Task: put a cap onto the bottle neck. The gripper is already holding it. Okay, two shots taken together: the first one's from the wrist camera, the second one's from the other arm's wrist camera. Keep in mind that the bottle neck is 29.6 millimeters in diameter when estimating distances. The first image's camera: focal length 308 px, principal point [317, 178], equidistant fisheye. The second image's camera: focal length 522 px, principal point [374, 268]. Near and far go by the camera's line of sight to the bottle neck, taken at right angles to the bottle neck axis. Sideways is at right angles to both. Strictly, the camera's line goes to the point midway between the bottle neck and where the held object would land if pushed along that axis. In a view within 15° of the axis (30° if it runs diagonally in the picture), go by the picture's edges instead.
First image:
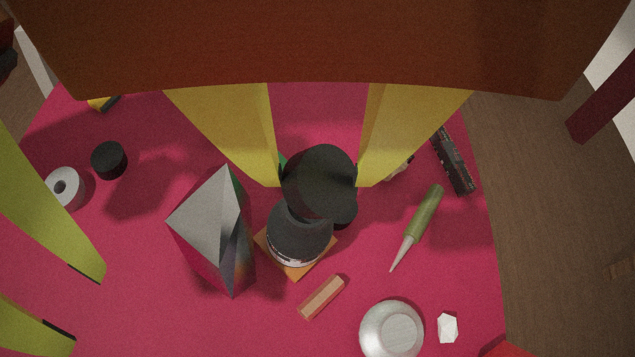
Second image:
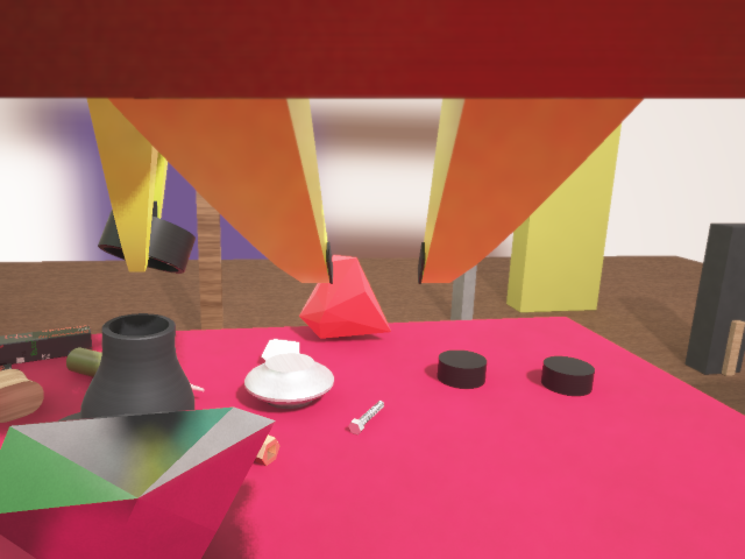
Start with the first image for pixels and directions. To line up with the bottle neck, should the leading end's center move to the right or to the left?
right
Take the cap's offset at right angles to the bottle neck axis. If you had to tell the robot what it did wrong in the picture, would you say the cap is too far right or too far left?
I'd say it's too far left.
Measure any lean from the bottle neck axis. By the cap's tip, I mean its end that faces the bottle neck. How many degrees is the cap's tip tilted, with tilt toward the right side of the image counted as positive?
-28°
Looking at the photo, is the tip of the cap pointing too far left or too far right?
It's pointing too far left.
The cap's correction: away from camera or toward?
Away from the camera.
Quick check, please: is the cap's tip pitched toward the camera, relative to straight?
No
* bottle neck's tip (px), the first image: [307, 204]
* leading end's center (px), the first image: [311, 184]
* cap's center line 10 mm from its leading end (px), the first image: [322, 181]
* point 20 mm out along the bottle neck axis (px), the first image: [312, 190]
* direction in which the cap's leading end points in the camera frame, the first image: [-0.55, 0.13, 0.82]
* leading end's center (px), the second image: [142, 260]
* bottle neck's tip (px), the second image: [139, 325]
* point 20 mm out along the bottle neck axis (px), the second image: [139, 281]
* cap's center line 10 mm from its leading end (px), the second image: [150, 238]
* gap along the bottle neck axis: 30.1 mm
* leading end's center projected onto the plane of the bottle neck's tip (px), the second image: [142, 326]
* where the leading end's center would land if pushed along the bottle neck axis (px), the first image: [304, 206]
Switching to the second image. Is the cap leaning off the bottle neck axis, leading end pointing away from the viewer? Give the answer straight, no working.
no
